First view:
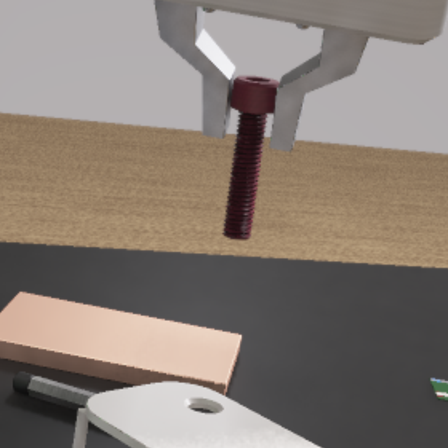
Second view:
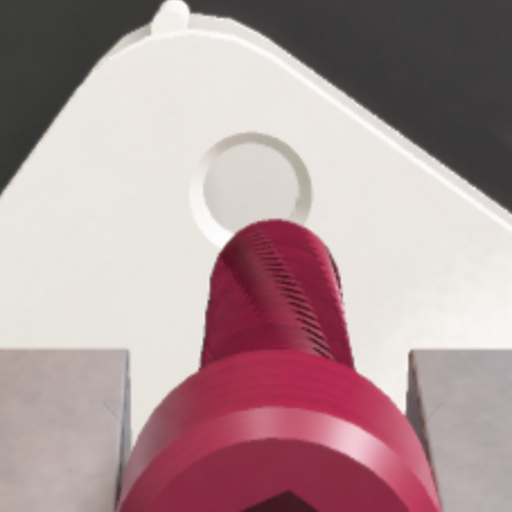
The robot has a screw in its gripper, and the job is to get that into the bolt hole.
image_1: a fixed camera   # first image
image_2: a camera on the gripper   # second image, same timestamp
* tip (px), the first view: (236, 236)
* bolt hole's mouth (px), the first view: (203, 405)
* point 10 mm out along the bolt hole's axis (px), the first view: (207, 383)
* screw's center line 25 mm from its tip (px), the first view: (244, 175)
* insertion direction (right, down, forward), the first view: [-0.15, 0.92, 0.37]
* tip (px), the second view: (275, 280)
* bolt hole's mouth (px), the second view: (251, 194)
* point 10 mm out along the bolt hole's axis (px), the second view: (253, 207)
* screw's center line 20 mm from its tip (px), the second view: (276, 345)
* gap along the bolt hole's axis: 74 mm
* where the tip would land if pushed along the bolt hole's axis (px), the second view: (252, 160)
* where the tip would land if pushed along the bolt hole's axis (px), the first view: (206, 402)
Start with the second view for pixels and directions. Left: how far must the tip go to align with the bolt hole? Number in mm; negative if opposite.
0
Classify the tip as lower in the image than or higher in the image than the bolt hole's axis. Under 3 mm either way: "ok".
higher
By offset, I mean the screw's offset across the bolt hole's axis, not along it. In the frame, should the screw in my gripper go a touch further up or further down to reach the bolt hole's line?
down
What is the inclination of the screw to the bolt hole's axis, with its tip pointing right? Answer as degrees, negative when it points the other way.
+2
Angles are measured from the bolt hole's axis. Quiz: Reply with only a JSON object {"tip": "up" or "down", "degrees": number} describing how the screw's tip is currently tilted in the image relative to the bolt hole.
{"tip": "up", "degrees": 2}
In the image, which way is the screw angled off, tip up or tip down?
Tip up
